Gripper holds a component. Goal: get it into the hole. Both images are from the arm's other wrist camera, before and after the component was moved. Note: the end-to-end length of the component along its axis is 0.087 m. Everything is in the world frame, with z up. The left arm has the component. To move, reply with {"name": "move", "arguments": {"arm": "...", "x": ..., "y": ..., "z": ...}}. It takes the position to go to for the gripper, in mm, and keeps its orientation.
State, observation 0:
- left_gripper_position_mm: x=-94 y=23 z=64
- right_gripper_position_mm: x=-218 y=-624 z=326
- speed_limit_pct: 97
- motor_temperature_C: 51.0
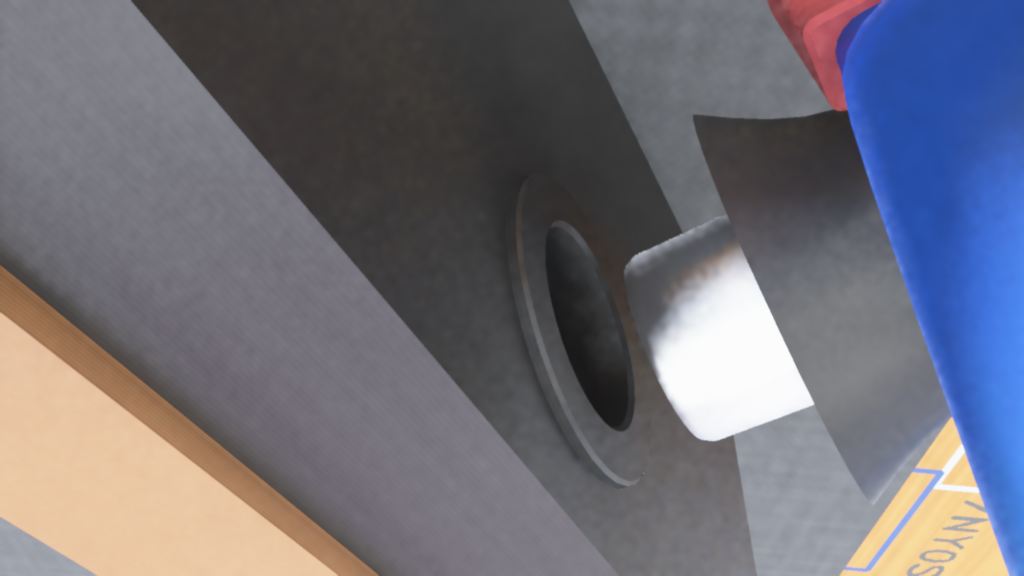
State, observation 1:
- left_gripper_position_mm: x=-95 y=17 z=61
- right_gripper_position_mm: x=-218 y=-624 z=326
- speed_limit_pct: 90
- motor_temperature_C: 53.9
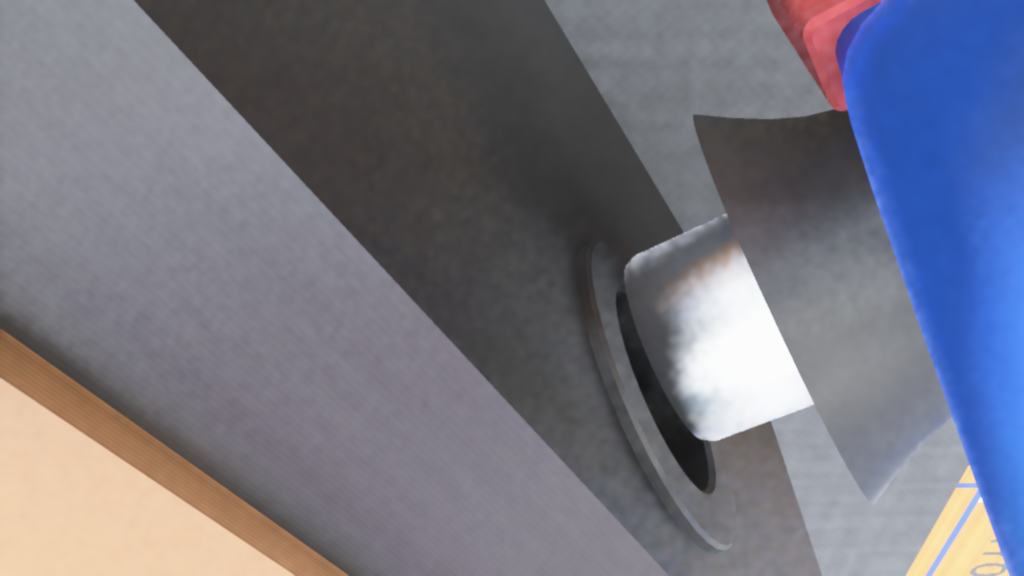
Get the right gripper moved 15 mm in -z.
{"name": "move", "arguments": {"arm": "right", "x": -218, "y": -624, "z": 311}}

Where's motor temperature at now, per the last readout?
53.9 C

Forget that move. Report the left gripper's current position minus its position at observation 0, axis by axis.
x=-1 y=-6 z=-3
